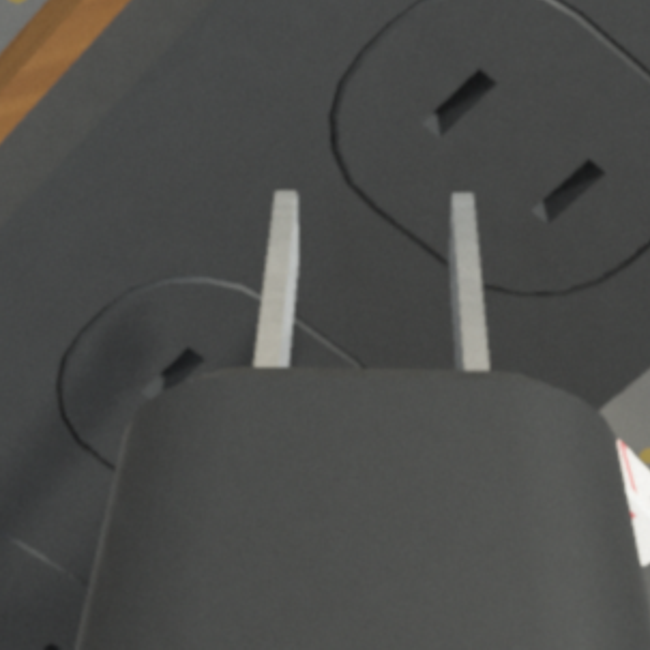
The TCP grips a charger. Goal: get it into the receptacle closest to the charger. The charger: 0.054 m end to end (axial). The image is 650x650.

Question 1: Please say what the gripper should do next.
Tilt the charger's back end 2 degrees to the right and 9 degrees nearer to the camera, pivoting on its tip. Turn it 42 degrees clockwise, as seen from its back end. Move the charger 11.6 mm to the right and 2.6 mm further from the camera. Then guide it straight in.
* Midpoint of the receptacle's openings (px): [514, 148]
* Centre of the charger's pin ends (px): [374, 220]
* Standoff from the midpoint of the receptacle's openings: 11.4 mm
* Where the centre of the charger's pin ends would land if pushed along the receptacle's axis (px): [373, 136]
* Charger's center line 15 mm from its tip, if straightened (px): [375, 371]
